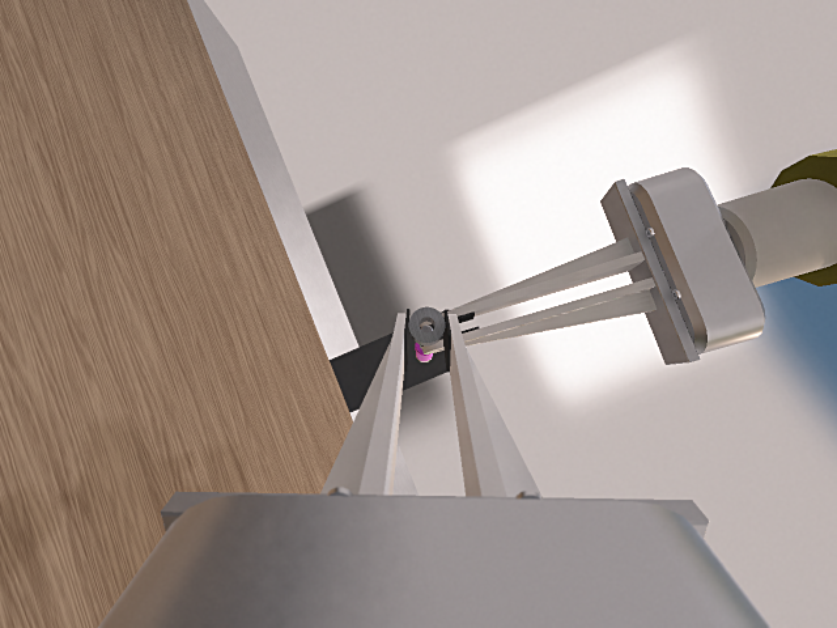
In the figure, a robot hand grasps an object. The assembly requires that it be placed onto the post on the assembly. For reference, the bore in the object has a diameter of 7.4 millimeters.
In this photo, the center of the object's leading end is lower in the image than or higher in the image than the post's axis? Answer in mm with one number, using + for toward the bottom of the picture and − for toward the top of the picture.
0
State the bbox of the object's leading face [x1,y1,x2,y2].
[409, 312, 443, 345]
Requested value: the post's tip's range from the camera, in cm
20.7 cm
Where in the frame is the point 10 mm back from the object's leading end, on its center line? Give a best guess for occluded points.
(427, 325)
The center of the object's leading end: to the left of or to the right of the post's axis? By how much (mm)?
0 mm
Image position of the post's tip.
(426, 331)
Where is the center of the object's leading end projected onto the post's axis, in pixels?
(426, 328)
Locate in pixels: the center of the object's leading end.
(426, 328)
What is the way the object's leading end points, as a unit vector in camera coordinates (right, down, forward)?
[0.00, 0.20, 0.98]
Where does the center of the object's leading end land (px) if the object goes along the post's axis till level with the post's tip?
(426, 331)
